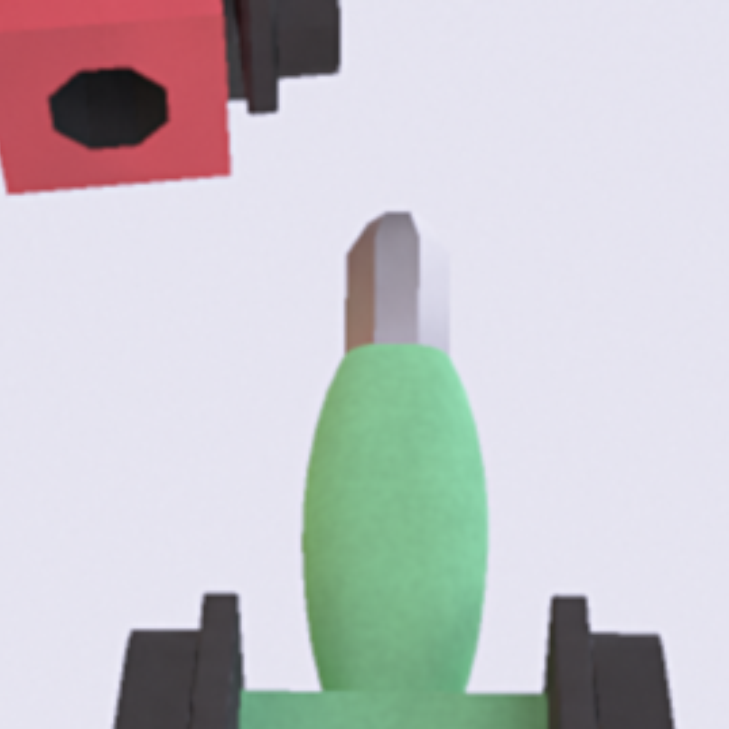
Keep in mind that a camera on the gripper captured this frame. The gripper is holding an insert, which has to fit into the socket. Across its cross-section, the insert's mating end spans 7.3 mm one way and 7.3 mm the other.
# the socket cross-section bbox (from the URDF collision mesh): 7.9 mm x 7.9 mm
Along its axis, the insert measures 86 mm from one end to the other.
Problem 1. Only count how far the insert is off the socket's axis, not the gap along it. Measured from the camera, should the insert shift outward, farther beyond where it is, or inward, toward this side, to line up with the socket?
Inward

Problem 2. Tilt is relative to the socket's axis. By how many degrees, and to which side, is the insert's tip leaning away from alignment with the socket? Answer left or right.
8 degrees, right
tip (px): (397, 230)
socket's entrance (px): (109, 109)
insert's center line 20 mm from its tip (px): (395, 472)
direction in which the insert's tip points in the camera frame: [0.02, -0.91, 0.40]
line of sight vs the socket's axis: 49 degrees
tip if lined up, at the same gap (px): (111, 138)
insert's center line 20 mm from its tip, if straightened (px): (434, 470)
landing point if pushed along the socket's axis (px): (393, 204)
